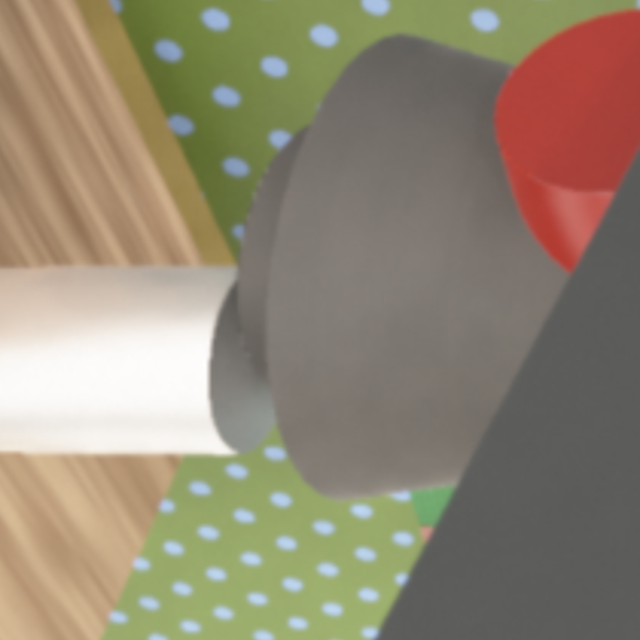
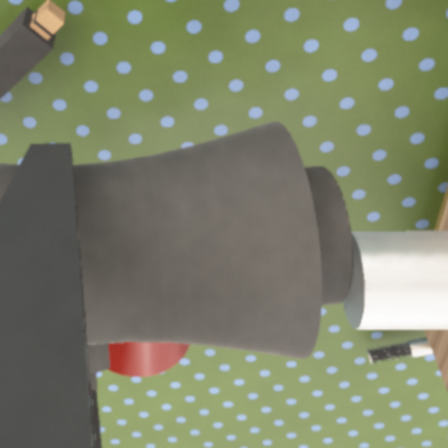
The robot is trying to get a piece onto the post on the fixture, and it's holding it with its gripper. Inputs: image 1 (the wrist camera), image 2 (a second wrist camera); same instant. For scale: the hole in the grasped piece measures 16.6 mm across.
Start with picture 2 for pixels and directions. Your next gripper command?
Tilt the piece's tail end 4° up in the image and 4° away from the camera, pivoting on its leading end. Shift the piece 8.1 mm down in the image and 8.4 mm towards the camera. Then push it straight on.
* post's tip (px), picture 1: [252, 358]
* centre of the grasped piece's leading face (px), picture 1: [307, 254]
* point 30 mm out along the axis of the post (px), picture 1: [575, 359]
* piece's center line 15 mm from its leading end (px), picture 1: [454, 266]
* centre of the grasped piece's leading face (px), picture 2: [328, 233]
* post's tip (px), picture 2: [351, 279]
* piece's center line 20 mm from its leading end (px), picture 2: [220, 242]
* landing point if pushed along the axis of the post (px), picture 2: [336, 233]
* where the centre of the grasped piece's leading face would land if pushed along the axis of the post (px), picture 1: [293, 254]
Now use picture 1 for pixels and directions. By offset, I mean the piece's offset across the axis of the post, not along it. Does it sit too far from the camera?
Yes.
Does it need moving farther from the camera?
No.
